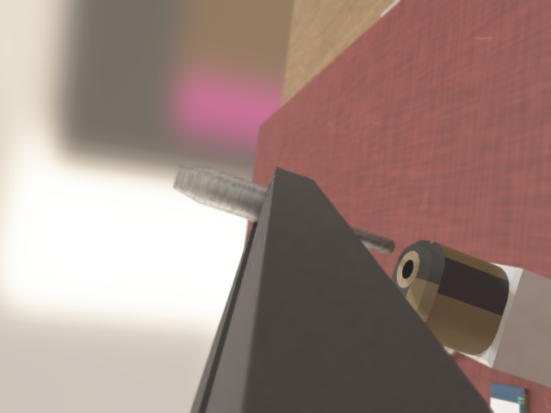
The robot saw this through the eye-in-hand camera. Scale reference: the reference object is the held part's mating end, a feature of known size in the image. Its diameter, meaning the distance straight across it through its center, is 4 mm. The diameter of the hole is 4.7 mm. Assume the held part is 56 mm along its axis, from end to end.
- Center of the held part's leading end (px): [392, 248]
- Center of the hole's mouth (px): [407, 269]
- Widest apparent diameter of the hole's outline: 20 px
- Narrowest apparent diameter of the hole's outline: 10 px
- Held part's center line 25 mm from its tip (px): [299, 217]
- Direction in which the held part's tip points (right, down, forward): [0.94, 0.31, 0.17]
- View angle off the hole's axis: 61°
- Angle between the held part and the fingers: 90°
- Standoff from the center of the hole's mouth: 1.1 mm
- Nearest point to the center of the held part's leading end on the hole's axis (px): [403, 267]
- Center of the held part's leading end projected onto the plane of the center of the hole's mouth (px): [396, 249]
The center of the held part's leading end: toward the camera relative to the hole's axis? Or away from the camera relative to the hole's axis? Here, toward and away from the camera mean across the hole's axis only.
Away
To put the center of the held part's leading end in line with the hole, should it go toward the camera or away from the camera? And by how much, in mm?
Toward, 8.8 mm
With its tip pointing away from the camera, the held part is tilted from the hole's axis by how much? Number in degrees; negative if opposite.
-4
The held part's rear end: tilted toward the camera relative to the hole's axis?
No
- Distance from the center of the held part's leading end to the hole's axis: 9.4 mm
